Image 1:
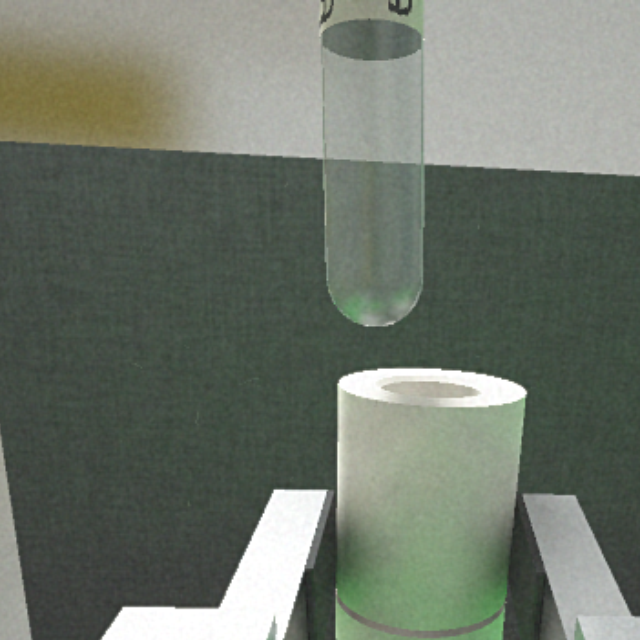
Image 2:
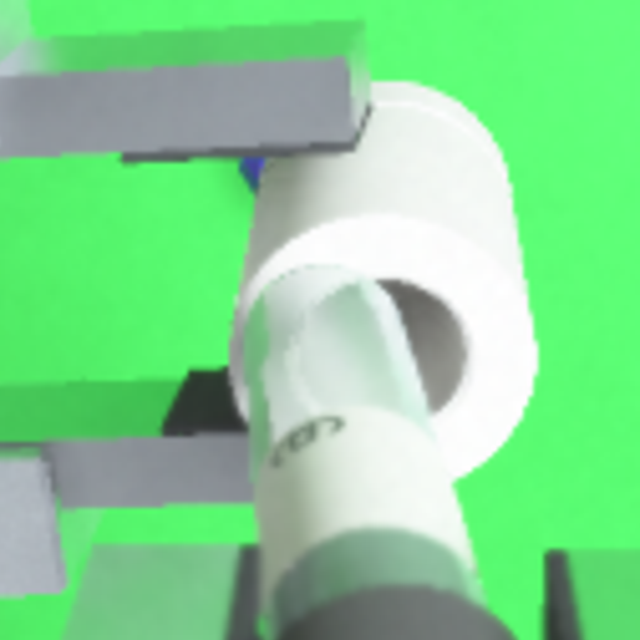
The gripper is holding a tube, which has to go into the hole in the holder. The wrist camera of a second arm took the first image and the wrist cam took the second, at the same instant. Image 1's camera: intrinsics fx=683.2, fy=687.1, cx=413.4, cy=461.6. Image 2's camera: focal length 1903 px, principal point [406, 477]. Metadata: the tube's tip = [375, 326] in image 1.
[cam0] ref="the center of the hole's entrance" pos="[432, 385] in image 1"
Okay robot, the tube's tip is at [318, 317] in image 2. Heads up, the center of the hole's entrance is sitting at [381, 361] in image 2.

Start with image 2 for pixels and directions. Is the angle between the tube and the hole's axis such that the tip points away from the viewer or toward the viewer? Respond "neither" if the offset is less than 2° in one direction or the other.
Away
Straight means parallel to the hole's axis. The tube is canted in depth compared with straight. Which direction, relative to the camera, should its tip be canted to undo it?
Toward the camera
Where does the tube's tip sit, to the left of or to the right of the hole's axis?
Left
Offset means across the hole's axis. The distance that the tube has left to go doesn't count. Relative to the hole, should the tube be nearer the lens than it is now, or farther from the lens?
Farther
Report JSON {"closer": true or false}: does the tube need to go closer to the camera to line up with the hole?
{"closer": false}
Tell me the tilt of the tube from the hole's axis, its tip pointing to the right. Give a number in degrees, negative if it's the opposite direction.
-6
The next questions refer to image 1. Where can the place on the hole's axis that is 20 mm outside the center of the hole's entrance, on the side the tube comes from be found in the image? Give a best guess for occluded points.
[438, 275]
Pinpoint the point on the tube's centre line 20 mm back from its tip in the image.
[374, 205]
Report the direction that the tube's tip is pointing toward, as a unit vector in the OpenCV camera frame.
[0.00, 0.98, 0.20]
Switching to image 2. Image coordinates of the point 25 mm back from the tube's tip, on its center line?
[335, 407]
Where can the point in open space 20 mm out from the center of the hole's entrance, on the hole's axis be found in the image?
[380, 440]
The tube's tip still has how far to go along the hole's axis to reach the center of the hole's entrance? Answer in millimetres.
11.1 mm
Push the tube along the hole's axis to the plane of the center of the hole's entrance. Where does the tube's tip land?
[321, 278]
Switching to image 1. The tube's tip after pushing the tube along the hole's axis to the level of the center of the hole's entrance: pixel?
[373, 389]
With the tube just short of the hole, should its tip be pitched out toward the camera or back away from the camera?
Back away from the camera
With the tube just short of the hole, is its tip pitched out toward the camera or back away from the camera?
Out toward the camera
